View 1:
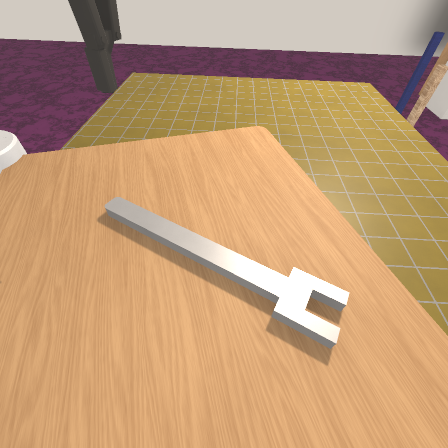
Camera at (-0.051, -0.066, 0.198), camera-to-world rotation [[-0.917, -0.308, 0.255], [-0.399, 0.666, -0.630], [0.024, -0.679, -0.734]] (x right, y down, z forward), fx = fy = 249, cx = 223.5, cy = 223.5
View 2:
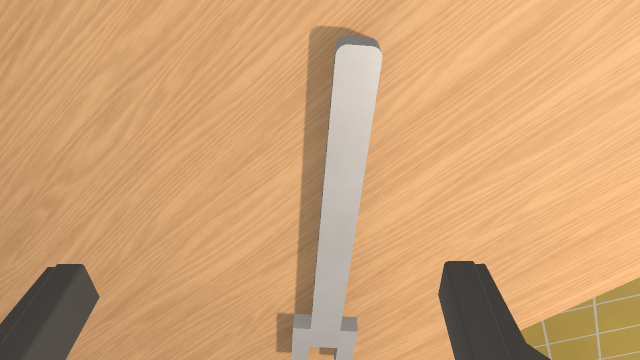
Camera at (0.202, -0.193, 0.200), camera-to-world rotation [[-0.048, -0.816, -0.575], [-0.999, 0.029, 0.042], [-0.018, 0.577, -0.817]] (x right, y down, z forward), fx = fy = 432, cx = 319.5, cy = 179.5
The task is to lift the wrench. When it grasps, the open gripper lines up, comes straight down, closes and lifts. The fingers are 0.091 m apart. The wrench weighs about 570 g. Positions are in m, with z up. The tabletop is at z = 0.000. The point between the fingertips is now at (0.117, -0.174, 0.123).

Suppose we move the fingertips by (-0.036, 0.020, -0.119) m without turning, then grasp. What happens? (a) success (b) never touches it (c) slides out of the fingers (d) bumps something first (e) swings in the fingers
d

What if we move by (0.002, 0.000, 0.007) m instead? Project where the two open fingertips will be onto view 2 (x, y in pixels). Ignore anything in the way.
(77, 295) and (447, 293)

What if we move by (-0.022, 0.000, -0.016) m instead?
(138, 289) and (422, 287)
